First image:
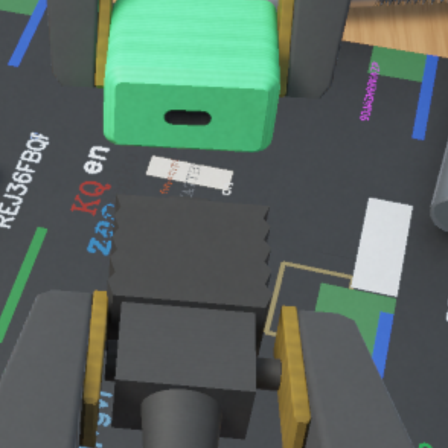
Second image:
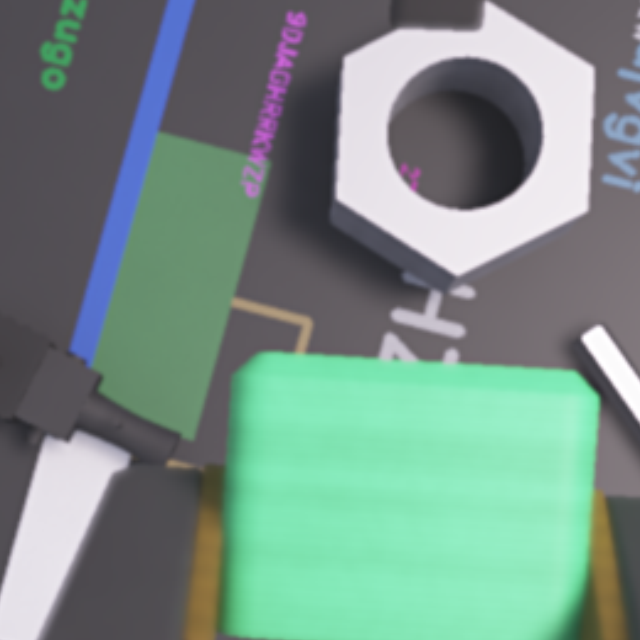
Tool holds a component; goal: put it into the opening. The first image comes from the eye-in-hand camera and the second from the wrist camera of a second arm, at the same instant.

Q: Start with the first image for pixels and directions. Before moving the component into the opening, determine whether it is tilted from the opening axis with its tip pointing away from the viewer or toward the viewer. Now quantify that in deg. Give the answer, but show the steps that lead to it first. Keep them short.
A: If it were straight, the component would be seen about 43° from end-on
It's seen about 43° from end-on
Its back end leans 43 - 43 = 0°
Final answer: 0 degrees
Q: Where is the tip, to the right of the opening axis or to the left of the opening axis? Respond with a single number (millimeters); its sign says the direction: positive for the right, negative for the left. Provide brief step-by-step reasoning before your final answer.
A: Tip at (188, 202), opening at (187, 117)
Gap along the axis ≈ 18.9 mm
Pushed straight in, it lands at (192, 91)
Its miss has a component of 4.3 px to the right
Scale that way ≈ 8.5 px/mm
Offset = 4.3 / 8.5 = 0.5 mm
Final answer: +0.5
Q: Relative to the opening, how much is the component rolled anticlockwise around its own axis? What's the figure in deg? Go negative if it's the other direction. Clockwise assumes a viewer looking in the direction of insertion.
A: -2
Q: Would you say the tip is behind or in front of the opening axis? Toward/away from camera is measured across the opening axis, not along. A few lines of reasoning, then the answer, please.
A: The first image: tip at (188, 202), opening at (187, 117)
The second image: tip at (436, 27), opening at (414, 365)
Let g be the gap along the axis, d the offset away from the first image's camera, and s the offset to the right in the first image
s ≈ 0.5 mm
In the first image it looks 9.0 mm out along the axis: 0.63 g + 0.77 d = 9.0
In the second image it looks 19.0 mm out along the axis: 1.0 g - 0.04 d = 19.0
Solving: g = 18.9 mm, d = -3.7 mm
Final answer: in front
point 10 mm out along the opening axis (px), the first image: (185, 174)
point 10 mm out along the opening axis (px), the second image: (426, 194)
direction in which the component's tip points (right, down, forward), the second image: [-0.07, 1.00, 0.04]
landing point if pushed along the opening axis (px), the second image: (412, 362)
